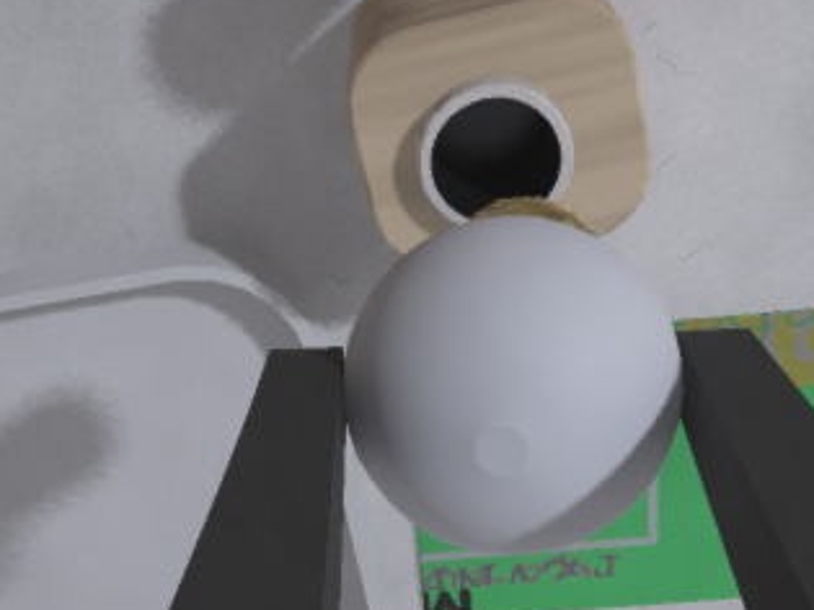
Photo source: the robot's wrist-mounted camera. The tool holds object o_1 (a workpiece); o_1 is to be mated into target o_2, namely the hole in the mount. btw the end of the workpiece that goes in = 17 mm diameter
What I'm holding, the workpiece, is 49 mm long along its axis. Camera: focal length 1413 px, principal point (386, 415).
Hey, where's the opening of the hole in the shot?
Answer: (495, 161)
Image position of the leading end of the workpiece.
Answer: (527, 271)
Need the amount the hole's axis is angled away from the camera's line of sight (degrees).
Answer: 19
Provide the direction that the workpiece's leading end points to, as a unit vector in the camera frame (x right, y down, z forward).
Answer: [0.13, -0.37, 0.92]
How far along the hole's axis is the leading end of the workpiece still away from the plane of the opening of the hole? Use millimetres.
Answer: 46.2 mm
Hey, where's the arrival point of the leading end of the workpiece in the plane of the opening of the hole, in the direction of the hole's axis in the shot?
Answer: (496, 138)
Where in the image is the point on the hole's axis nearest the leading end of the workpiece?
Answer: (526, 299)
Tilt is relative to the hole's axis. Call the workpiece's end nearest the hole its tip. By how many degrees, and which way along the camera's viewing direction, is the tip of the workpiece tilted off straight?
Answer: 9° away from the camera
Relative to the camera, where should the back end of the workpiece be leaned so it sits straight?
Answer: Away from the camera
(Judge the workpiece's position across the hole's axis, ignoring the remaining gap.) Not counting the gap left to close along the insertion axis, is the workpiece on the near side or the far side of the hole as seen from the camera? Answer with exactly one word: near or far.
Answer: near
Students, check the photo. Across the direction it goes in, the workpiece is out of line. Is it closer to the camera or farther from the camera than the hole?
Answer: Closer
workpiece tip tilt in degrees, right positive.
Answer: 6
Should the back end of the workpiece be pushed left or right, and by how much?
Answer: Right, 6°
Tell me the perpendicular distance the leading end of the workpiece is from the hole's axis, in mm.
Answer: 3.3
